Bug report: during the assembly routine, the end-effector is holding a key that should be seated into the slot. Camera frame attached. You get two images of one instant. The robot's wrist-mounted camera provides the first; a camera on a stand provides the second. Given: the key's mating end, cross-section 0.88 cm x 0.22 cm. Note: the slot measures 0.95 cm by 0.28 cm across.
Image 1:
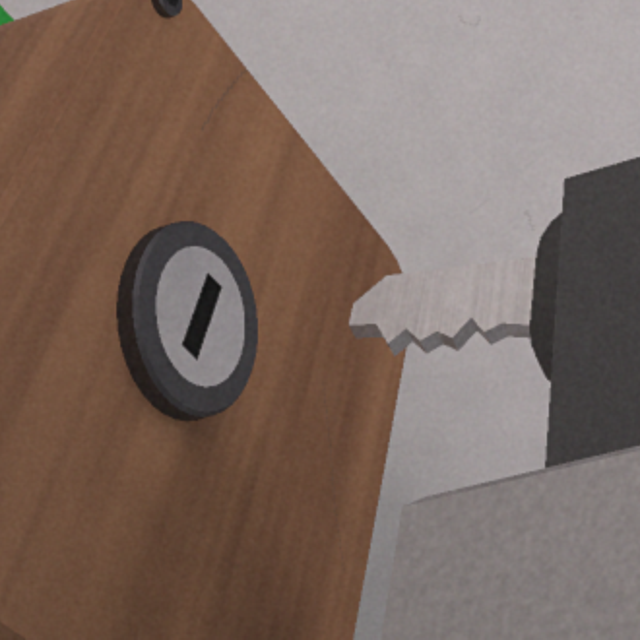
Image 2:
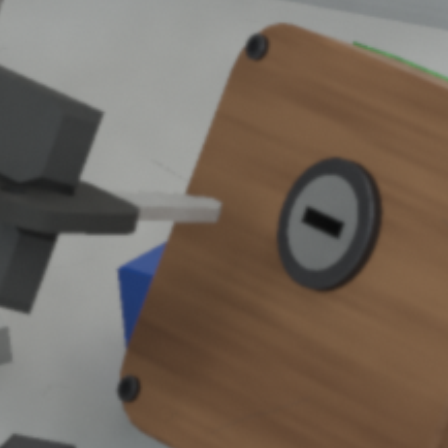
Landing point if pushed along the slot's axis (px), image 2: (300, 231)
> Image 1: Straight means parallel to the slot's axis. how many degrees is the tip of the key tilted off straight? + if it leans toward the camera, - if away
+8°
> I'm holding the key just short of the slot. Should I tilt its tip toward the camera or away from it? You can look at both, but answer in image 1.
Away from the camera.
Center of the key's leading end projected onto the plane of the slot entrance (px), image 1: (206, 361)
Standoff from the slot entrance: 18 mm
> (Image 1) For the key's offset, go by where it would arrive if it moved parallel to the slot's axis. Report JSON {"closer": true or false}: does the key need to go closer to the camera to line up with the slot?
{"closer": false}
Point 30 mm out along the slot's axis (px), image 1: (451, 244)
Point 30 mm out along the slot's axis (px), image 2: (178, 180)
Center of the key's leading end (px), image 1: (354, 320)
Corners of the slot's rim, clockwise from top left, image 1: (207, 271), (221, 287), (196, 360), (181, 345)
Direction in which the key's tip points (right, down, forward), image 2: [0.67, 0.03, 0.74]
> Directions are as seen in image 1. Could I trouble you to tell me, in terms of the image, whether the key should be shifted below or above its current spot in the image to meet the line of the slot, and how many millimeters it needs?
Above, 5 mm
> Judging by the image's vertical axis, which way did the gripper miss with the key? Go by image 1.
Down
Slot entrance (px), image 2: (322, 222)
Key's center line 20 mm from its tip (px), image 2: (107, 204)
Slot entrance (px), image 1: (202, 315)
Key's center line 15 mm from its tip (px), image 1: (495, 303)
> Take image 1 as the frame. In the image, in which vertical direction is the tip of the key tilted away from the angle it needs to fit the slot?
Up
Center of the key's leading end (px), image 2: (214, 207)
